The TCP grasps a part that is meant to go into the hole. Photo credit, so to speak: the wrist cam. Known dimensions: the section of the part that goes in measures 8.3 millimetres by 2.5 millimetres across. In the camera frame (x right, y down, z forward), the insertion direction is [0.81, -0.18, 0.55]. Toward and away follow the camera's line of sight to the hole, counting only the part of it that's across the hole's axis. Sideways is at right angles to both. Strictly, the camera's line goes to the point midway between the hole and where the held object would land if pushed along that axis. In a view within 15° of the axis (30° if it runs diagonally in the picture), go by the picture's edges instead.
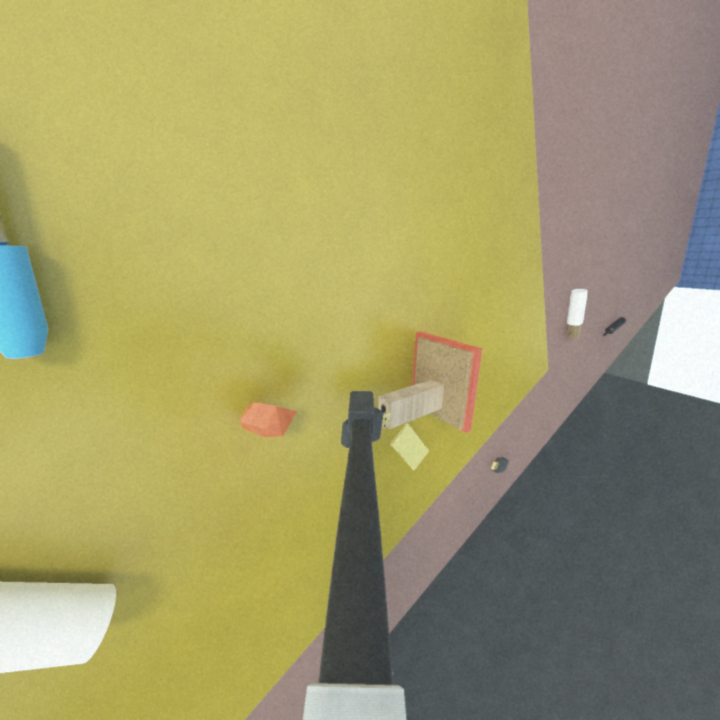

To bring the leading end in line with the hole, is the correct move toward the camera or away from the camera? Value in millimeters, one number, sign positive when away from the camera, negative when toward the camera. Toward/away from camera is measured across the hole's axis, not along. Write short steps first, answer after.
Leading end at [388, 419], hole at [383, 412]
Gap along the axis ≈ 10.5 mm
Pushed straight in, it lands at [404, 413]
Its miss has a component of 19.5 px toward the camera
Scale that way ≈ 1.16 px/mm
Offset = 19.5 / 1.16 = 16.8 mm
Answer: +16.8

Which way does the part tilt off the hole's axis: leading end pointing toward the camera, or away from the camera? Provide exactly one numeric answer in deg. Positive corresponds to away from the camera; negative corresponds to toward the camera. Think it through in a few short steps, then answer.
If it were straight, the part would be seen about 55° from end-on
It's seen about 47° from end-on
Its back end leans 55 - 47 = 8° toward the camera, so its leading end points away from the camera
Answer: +8

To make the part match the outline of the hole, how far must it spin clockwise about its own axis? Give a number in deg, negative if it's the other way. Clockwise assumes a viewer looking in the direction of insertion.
-2

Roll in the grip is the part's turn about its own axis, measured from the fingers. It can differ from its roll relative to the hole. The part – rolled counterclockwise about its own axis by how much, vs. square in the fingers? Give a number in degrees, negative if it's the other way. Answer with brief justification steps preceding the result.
Across its leading end, its midline runs from [387, 427] to [389, 411]
Square in the fingers, that would run from [387, 427] to [389, 411]
So it's rolled about 0°
Answer: 0

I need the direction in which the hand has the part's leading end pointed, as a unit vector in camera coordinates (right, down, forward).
[0.75, -0.13, 0.65]

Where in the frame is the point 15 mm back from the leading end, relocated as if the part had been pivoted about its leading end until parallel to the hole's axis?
[362, 429]

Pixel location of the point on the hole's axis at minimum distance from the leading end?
[367, 418]

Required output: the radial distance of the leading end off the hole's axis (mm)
17.3 mm
